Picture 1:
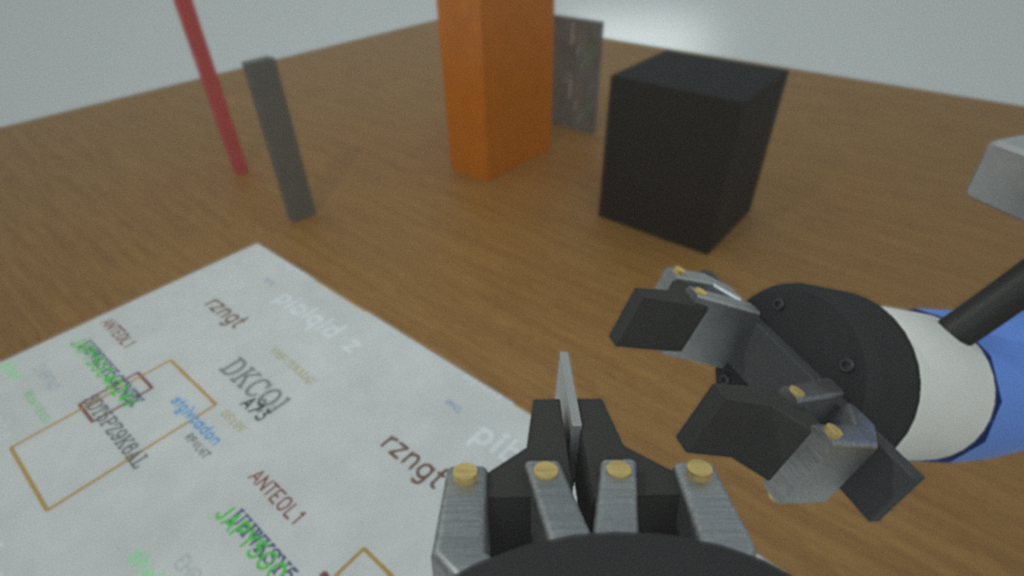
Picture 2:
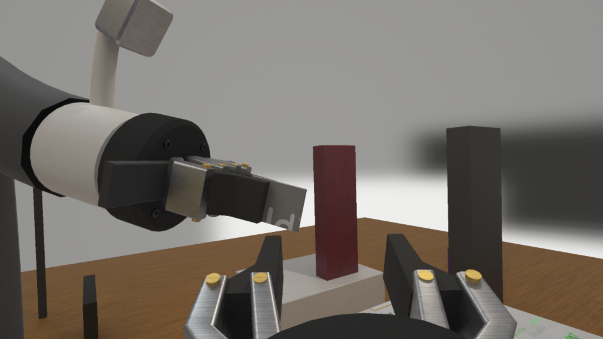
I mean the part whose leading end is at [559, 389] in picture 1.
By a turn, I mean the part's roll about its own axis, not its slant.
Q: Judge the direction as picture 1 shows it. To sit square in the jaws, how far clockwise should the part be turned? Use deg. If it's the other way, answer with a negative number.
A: -4

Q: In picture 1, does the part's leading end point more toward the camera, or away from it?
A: Away

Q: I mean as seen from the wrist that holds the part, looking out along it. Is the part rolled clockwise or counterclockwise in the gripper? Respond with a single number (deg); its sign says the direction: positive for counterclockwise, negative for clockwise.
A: -4

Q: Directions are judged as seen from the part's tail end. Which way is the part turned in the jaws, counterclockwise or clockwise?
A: Clockwise

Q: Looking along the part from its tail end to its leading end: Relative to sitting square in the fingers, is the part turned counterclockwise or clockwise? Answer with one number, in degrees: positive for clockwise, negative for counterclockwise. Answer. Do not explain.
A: 4
